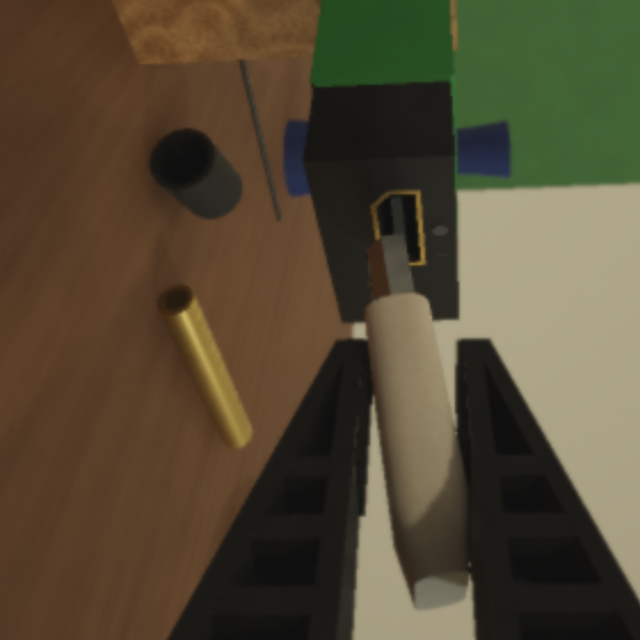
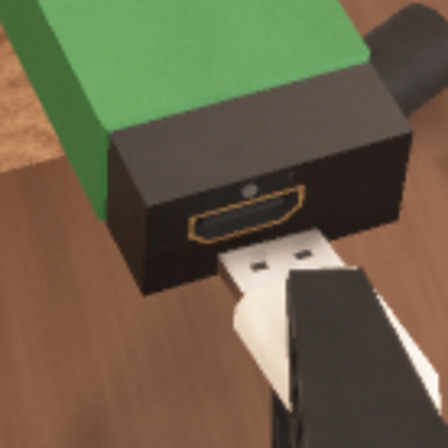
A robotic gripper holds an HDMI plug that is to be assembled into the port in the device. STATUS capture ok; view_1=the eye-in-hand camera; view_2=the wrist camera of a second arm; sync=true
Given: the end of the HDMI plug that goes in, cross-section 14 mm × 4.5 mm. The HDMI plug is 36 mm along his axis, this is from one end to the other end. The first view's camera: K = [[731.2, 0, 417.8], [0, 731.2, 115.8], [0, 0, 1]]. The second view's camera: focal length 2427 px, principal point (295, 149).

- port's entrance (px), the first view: (398, 230)
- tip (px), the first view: (385, 267)
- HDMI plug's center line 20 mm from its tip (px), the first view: (412, 424)
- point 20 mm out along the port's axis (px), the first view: (396, 375)
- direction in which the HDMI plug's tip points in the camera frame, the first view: [-0.17, -0.69, 0.70]
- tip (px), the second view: (266, 253)
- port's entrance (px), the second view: (246, 216)
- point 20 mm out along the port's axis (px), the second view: (310, 333)
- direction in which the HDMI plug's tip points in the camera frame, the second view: [-0.43, -0.58, 0.69]
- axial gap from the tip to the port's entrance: 5.3 mm
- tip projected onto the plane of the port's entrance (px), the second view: (249, 223)
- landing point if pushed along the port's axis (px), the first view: (386, 233)
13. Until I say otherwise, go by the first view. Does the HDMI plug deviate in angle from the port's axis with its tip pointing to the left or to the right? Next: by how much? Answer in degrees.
10° left
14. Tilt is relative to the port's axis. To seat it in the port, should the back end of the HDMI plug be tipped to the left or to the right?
left
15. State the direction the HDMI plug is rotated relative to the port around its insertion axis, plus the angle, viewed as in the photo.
clockwise, 3°
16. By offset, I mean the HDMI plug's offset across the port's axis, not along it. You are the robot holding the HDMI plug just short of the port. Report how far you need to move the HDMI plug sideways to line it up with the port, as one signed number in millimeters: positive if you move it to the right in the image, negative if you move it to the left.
+1.5 mm
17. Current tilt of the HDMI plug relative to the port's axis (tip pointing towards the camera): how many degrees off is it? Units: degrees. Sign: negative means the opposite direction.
0
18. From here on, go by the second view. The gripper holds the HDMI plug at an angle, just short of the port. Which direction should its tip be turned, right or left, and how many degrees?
Right, 4 degrees
